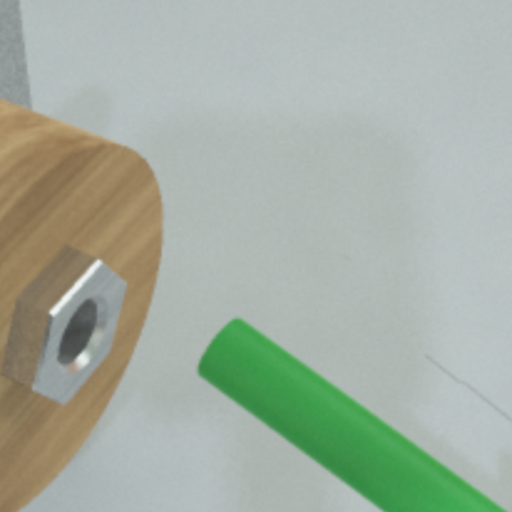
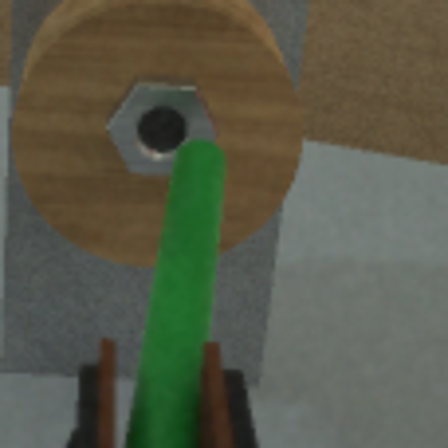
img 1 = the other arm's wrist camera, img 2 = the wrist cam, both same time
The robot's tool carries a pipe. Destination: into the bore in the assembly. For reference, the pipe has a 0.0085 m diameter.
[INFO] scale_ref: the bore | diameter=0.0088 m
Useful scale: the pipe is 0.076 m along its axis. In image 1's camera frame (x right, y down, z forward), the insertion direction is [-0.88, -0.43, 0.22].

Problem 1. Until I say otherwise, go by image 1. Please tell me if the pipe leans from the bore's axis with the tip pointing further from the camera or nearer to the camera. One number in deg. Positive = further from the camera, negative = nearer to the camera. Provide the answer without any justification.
-2.5

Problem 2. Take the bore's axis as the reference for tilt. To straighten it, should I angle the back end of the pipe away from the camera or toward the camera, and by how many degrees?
Toward the camera, 2.5 degrees

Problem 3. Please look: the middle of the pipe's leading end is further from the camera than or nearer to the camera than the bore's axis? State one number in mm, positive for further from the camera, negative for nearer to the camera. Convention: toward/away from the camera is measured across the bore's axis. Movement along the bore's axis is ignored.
+1.0

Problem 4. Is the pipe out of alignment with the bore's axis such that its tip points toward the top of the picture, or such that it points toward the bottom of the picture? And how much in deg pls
10.8° up

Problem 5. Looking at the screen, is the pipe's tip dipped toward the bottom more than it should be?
No
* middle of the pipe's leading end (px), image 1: (220, 346)
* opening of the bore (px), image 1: (83, 335)
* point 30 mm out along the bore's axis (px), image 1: (299, 436)
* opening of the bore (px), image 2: (162, 132)
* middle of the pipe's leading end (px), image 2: (200, 161)
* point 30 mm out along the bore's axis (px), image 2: (170, 213)
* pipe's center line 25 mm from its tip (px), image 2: (187, 257)
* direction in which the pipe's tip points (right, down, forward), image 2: [0.15, -0.47, 0.87]
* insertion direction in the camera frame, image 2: [0.02, -0.35, 0.94]
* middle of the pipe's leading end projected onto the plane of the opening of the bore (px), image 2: (193, 121)
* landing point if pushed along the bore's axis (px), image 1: (106, 295)
